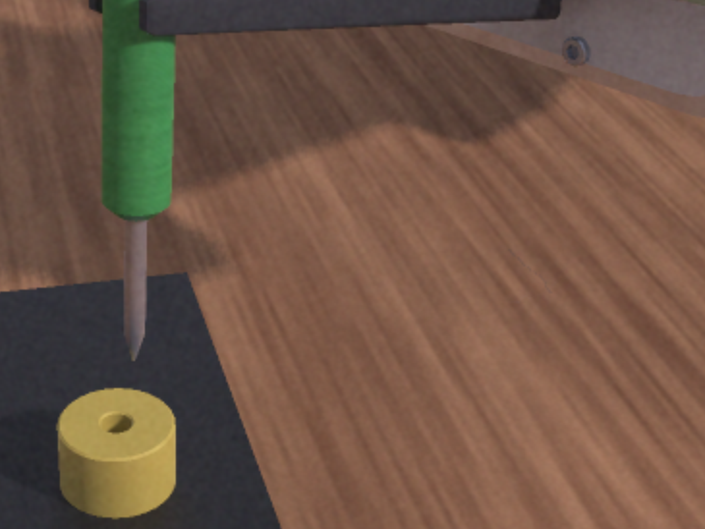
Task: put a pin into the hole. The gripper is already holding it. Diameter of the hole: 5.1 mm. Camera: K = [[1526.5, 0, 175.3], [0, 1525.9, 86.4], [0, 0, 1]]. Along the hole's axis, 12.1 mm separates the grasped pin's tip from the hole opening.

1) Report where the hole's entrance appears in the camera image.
[116, 422]
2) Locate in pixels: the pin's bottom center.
[133, 360]
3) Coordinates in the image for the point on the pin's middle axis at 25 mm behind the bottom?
[135, 218]
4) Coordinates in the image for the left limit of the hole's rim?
[100, 422]
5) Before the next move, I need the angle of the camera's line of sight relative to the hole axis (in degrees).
53
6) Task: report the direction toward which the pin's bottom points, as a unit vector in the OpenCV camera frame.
[-0.02, 0.92, 0.39]
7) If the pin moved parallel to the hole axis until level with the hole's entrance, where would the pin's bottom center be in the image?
[135, 423]
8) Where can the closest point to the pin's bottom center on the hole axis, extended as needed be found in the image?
[114, 358]
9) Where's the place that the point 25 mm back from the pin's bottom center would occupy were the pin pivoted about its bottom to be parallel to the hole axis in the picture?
[130, 220]
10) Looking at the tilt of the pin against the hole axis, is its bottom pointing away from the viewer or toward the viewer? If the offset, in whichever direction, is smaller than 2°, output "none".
none
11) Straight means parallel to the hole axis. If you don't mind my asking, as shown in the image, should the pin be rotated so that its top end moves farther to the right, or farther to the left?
Its top end should move 2° farther to the left.
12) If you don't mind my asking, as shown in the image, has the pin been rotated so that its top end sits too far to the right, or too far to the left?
Its top end sits 2° too far to the right.
